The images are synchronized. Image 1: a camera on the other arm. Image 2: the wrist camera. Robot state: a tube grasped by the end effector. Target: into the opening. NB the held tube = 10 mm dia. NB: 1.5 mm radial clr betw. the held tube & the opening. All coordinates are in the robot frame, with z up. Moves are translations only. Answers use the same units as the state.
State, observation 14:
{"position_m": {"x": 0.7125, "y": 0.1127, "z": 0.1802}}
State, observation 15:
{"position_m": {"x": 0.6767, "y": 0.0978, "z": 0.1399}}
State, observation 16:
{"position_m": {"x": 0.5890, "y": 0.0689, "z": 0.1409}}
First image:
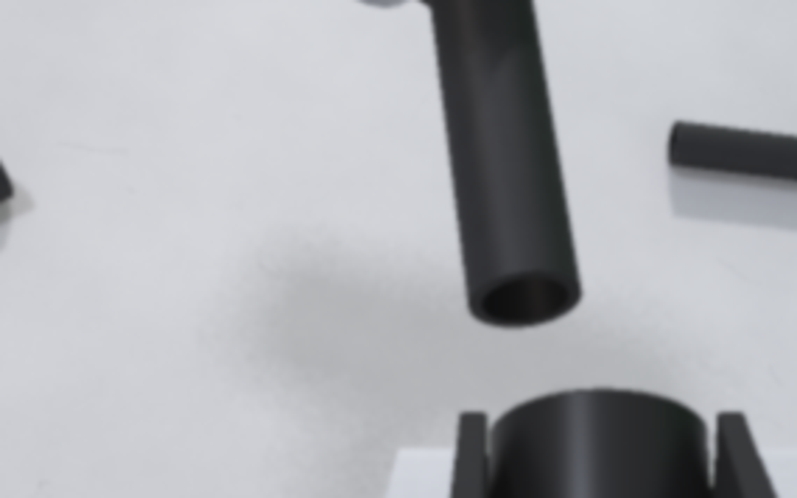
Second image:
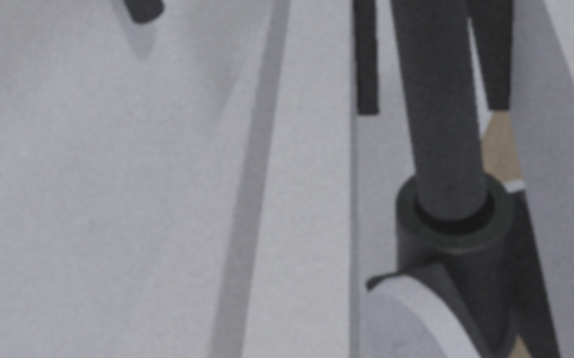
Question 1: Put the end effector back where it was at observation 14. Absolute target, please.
{"x": 0.7125, "y": 0.1127, "z": 0.1802}
